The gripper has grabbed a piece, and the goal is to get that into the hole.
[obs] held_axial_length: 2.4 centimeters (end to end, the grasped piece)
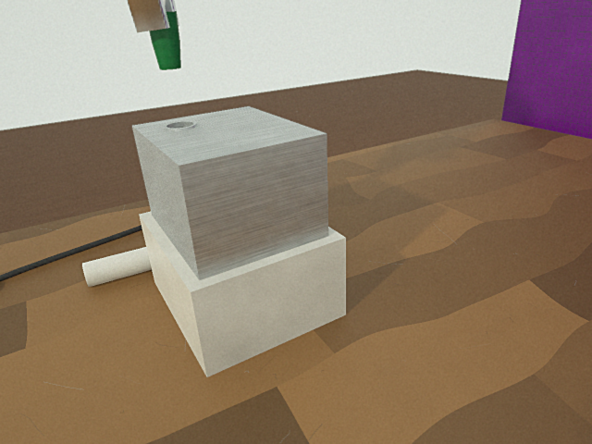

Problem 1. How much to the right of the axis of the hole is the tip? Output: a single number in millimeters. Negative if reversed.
0
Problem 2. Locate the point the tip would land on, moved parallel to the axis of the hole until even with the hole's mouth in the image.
(180, 124)
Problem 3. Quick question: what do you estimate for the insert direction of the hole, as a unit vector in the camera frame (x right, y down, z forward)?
[0.05, 0.89, 0.44]
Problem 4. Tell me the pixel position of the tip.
(170, 68)
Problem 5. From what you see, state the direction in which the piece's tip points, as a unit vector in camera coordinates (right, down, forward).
[0.05, 0.90, 0.44]
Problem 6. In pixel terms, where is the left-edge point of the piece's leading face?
(159, 69)
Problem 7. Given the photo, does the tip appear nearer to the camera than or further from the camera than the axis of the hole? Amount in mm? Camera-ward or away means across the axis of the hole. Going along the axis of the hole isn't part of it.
Unclear from this view: somewhere between 4 mm nearer and 6 mm further. I'd look again from closer, or from another side.
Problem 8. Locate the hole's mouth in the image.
(180, 124)
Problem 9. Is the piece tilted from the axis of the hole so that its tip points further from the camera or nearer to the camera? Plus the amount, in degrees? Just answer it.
0°
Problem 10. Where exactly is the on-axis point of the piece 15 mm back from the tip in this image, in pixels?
(164, 34)
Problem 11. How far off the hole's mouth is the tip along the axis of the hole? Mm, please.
27 mm
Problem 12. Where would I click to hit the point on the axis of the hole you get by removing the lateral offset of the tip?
(170, 68)
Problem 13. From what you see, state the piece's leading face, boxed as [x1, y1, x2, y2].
[159, 67, 181, 70]
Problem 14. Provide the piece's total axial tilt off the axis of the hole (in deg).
0°
